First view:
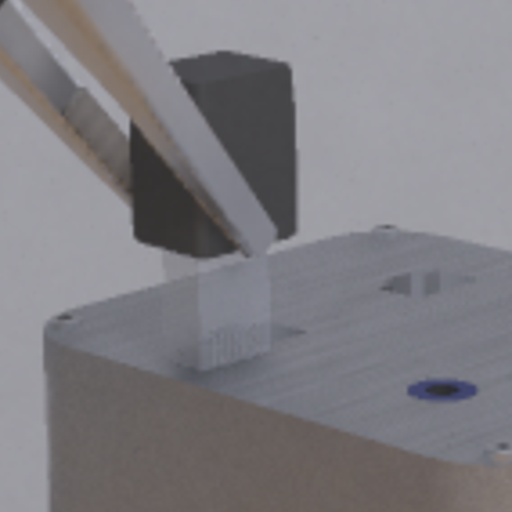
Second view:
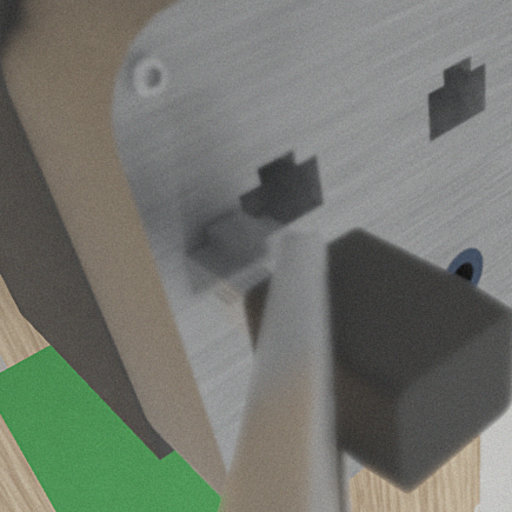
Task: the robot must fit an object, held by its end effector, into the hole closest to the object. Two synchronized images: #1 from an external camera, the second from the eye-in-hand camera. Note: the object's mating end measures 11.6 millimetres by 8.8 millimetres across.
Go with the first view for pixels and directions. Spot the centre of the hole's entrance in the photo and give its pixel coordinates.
(253, 336)

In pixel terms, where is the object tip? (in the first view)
(218, 357)

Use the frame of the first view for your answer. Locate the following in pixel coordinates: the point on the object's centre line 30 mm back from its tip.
(212, 119)

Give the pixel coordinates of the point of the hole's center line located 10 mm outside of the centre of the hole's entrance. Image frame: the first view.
(251, 259)

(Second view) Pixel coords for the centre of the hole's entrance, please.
(283, 200)

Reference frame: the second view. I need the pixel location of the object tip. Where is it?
(231, 256)

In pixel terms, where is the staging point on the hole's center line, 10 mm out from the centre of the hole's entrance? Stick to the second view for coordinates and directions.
(336, 227)

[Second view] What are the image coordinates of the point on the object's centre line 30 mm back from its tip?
(409, 369)

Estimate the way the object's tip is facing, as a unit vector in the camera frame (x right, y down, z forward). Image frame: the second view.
[-0.65, -0.41, 0.64]

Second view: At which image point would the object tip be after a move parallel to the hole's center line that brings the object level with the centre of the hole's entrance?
(230, 256)

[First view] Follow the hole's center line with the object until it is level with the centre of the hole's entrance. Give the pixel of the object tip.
(218, 358)

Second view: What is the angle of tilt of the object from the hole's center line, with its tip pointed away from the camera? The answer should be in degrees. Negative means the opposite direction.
0

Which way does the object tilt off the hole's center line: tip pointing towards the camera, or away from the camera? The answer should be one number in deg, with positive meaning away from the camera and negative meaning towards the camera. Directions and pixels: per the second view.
0

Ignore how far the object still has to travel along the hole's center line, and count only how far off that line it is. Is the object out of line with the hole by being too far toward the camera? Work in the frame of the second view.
Yes

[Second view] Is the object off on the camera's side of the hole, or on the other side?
the camera's side

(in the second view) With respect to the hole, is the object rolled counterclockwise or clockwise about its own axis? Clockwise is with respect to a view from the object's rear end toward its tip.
clockwise

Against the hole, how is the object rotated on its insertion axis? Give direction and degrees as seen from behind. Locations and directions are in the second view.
Clockwise 2°

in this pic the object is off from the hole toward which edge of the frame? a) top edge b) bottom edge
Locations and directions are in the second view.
b

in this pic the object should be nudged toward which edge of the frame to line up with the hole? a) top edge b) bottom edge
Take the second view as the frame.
a
